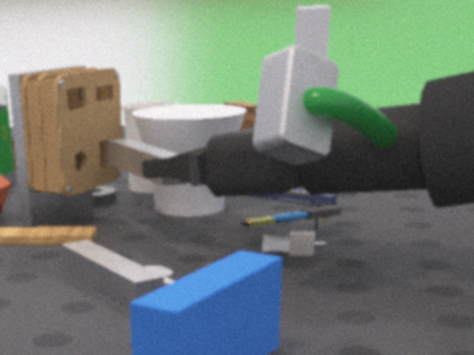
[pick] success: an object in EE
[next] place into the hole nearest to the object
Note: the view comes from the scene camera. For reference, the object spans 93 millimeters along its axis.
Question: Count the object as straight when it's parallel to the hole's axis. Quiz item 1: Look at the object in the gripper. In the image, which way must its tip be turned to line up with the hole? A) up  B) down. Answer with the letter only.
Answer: B
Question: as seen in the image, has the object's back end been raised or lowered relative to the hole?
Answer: it's been lowered.
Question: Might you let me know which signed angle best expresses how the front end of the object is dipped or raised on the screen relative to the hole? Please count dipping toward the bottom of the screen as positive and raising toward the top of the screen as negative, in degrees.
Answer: -6°
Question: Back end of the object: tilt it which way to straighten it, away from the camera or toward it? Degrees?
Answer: Away from the camera, 34°
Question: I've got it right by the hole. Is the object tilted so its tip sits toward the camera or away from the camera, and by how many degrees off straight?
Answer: Tip away from the camera, 34°
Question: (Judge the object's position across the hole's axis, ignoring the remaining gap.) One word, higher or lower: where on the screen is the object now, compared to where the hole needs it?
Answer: higher
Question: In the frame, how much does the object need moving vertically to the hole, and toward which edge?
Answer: 1.8 mm, toward the bottom edge
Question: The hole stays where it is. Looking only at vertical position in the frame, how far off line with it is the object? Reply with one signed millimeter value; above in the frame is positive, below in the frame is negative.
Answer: +1.8 mm
